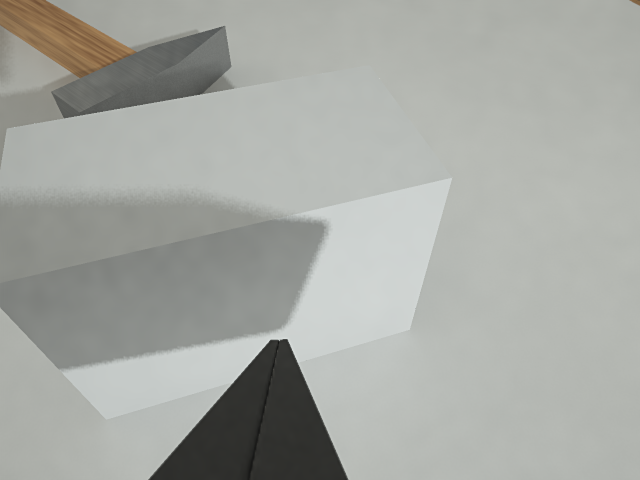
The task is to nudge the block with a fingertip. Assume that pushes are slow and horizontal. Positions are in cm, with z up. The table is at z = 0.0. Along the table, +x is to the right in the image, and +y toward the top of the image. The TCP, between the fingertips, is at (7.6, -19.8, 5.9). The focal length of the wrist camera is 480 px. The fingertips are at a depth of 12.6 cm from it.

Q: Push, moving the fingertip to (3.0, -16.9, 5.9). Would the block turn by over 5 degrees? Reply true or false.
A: true

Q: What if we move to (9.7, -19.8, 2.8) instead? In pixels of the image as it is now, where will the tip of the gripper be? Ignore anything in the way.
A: (353, 398)

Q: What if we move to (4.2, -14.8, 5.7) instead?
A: (187, 216)

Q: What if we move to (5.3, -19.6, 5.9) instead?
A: (192, 345)

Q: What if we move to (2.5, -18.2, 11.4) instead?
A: (6, 145)

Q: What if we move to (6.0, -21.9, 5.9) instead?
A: (205, 432)

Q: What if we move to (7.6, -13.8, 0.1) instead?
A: (295, 289)
